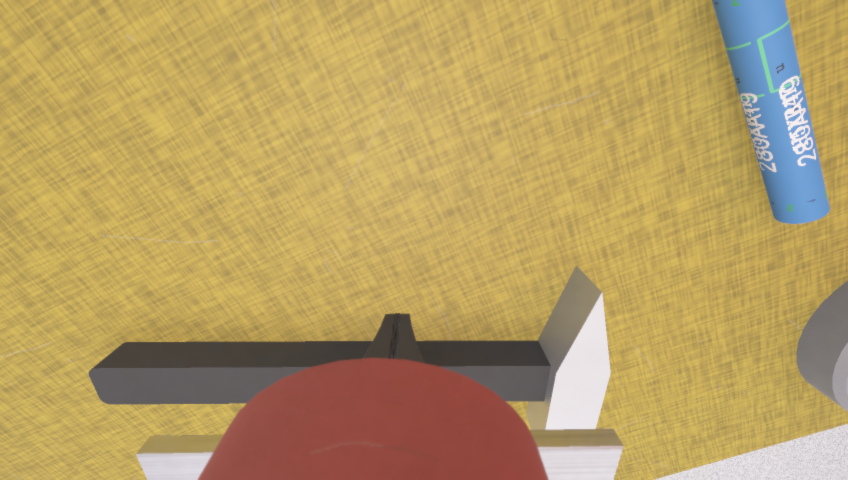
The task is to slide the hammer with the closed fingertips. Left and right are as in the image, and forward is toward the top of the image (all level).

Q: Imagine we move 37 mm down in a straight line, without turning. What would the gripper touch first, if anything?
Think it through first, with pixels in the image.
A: Path of the gripper's tip: [397, 317] to [401, 278]
Height above the table: 12 mm to -24 mm
After 13 mm, a finger hits the table at [399, 297].
Answer: The table
